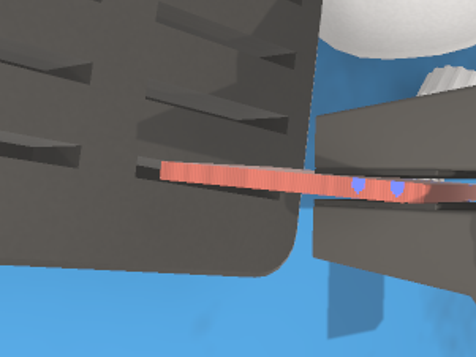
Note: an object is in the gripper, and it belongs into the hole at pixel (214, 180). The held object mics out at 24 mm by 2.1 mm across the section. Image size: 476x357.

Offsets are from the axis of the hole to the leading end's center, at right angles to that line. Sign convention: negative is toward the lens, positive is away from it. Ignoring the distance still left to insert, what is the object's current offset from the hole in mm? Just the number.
-6
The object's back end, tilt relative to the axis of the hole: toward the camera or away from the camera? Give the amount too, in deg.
19.2° away
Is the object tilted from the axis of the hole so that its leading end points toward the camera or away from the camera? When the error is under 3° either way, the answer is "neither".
toward
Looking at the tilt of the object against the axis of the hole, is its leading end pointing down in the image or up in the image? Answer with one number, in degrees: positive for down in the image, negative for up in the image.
-3.8
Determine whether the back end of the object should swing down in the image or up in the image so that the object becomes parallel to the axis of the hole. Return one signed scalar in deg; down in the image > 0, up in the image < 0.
-3.8
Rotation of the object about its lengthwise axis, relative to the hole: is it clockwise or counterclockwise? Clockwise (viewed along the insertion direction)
counterclockwise
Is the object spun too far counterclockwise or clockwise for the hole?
Counterclockwise
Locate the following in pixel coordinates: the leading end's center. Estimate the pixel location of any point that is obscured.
(220, 172)
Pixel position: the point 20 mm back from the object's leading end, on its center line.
(361, 184)
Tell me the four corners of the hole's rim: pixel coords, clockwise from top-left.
(137, 155), (281, 182), (279, 200), (134, 177)
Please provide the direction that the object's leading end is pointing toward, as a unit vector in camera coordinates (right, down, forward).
[-0.94, -0.09, 0.33]
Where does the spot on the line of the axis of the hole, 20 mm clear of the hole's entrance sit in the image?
(311, 182)
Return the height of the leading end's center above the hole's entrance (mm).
9
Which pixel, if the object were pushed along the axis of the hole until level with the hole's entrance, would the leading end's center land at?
(178, 171)
